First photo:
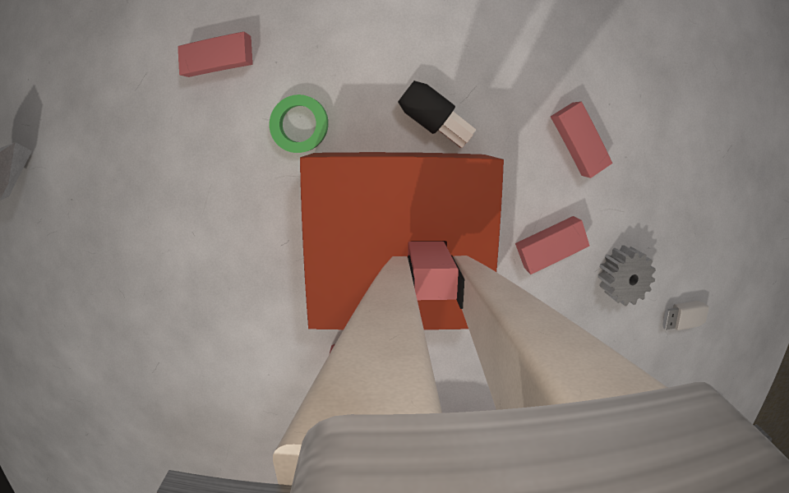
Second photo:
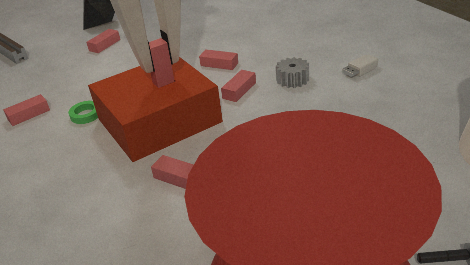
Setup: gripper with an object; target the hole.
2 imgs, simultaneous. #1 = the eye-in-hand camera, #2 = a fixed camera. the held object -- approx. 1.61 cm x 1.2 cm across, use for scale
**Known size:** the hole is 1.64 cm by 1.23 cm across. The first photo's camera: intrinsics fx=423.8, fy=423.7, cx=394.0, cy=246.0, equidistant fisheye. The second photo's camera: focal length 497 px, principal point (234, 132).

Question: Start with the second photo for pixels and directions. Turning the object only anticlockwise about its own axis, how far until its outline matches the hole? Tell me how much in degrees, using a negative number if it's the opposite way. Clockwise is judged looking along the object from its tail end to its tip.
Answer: -0.5
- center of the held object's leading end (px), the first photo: (425, 254)
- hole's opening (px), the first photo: (428, 254)
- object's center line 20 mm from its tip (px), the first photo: (430, 269)
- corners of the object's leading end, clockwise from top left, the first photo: (407, 241), (444, 241), (443, 267), (407, 267)
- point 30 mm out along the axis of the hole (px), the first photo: (436, 276)
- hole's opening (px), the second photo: (164, 81)
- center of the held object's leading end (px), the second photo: (163, 82)
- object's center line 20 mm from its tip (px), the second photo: (159, 61)
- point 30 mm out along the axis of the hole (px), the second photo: (158, 51)
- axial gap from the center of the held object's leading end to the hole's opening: 0.2 mm
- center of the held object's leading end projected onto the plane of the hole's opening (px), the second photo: (163, 82)
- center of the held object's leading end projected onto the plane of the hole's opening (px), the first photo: (425, 254)
